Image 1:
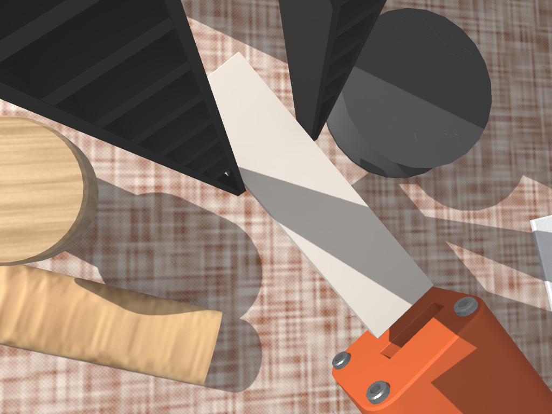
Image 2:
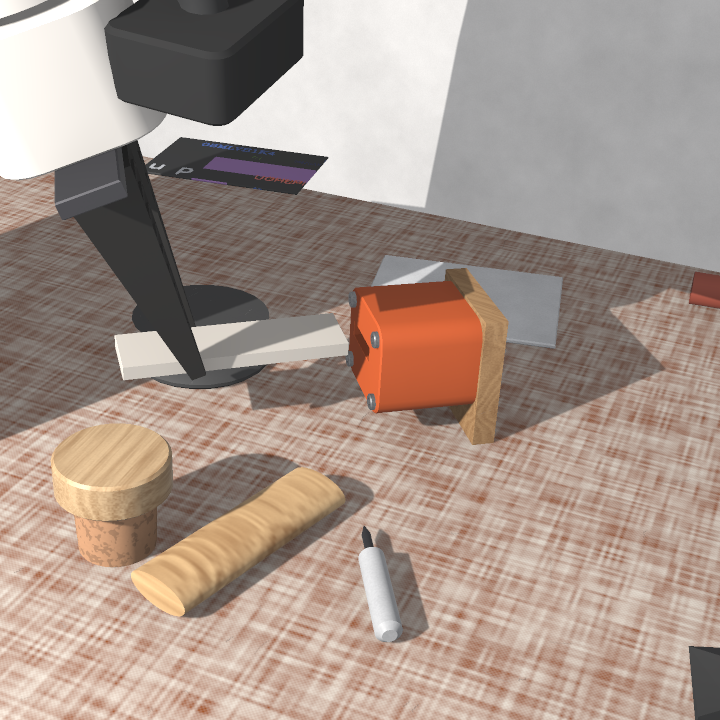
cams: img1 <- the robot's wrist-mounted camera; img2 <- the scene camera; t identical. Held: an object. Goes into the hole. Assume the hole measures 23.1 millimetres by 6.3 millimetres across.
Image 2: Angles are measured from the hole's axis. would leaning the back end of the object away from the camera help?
yes
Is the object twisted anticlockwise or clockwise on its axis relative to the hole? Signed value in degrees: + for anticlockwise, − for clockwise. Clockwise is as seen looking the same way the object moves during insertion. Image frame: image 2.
-4
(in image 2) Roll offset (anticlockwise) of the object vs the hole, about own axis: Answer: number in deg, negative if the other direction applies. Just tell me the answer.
-4
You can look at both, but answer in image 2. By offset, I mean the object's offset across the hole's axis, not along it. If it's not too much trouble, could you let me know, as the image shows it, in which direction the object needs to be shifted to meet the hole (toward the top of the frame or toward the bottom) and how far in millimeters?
Toward the bottom of the frame, 3.7 mm
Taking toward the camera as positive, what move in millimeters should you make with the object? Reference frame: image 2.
-2.1 mm
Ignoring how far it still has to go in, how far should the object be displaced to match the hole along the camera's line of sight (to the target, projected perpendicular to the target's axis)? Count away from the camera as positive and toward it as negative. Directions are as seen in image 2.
+2.1 mm
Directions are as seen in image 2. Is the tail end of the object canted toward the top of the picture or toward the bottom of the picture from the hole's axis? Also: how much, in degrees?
Down, 1°
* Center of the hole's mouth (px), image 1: [412, 329]
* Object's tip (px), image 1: [402, 309]
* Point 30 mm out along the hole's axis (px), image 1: [352, 251]
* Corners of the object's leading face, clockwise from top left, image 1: [370, 333], [424, 282], [434, 285], [378, 339]
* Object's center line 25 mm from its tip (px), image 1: [347, 244]
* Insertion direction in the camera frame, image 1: [0.61, 0.79, 0.06]
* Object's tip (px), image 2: [340, 333]
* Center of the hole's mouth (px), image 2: [361, 341]
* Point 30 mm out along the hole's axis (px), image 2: [286, 347]
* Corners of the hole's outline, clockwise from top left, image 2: [354, 320], [369, 348], [368, 362], [353, 334]
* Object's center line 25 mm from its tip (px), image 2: [278, 340]
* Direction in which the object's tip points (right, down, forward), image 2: [0.95, -0.11, 0.28]
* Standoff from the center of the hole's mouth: 8.6 mm
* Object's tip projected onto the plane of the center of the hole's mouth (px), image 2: [361, 331]
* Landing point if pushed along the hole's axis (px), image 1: [419, 332]
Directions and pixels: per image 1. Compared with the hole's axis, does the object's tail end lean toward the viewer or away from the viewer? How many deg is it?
Toward, 1°
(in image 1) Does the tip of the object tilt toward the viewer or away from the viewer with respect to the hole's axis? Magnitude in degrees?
Away, 1°
